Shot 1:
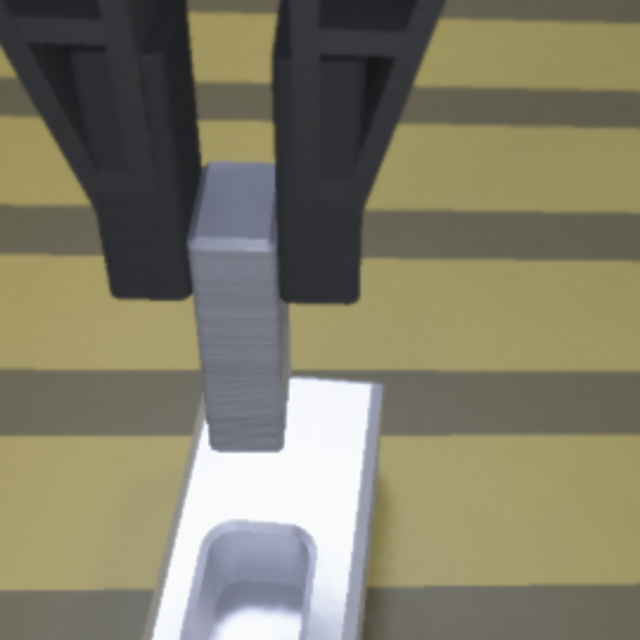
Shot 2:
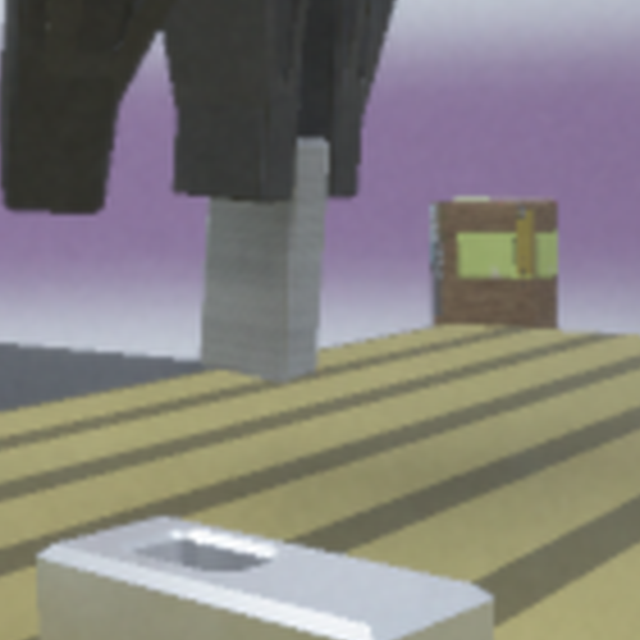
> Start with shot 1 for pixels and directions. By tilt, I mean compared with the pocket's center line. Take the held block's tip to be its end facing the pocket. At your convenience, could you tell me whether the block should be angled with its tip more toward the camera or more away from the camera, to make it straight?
Away
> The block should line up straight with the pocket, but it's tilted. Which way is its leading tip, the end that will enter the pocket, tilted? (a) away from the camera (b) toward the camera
b
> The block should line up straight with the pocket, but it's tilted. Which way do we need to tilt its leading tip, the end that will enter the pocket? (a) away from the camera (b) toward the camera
a
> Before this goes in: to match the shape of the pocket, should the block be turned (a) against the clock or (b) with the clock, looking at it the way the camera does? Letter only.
b
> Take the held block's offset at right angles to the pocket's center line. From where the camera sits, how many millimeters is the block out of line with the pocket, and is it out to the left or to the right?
3.0 mm, to the right
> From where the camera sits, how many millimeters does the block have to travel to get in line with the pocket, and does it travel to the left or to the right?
3.0 mm, to the left
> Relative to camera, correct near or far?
Near
